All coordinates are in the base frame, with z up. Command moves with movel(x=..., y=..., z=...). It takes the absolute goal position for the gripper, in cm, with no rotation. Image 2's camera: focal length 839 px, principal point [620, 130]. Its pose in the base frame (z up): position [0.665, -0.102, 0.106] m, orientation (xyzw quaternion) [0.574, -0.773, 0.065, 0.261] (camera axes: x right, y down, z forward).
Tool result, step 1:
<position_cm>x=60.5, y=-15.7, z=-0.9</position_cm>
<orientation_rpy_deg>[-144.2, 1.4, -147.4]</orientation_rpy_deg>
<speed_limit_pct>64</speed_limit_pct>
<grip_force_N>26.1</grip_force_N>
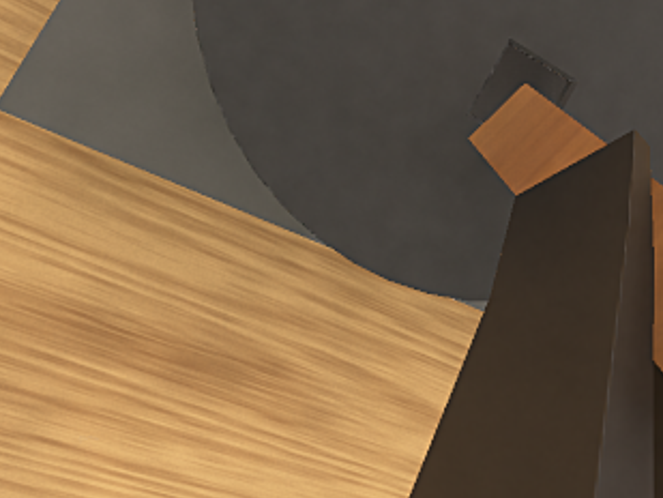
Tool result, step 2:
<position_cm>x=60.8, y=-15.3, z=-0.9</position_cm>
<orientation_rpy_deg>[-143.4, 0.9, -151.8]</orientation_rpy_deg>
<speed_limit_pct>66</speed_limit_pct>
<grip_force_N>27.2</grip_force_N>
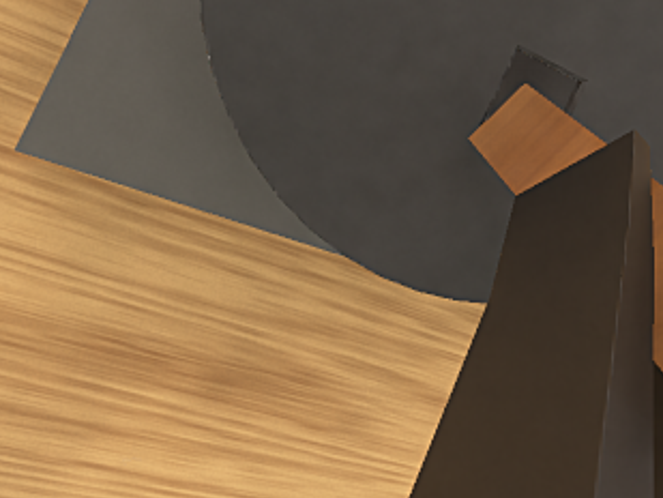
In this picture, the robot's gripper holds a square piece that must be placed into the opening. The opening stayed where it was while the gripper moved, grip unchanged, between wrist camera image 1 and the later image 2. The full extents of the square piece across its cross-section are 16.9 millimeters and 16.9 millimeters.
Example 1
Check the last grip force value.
27.2 N

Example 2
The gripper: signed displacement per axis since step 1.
x=0.3, y=0.4, z=0.0

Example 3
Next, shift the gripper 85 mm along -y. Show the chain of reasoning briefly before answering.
Now at x=60.8, y=-15.3, z=-0.9
Move by x=0.0, y=-8.5, z=0.0
x: 60.8 + 0.0 = 60.8
y: -15.3 - 8.5 = -23.8
z: -0.9 + 0.0 = -0.9
=> movel(x=60.8, y=-23.8, z=-0.9)
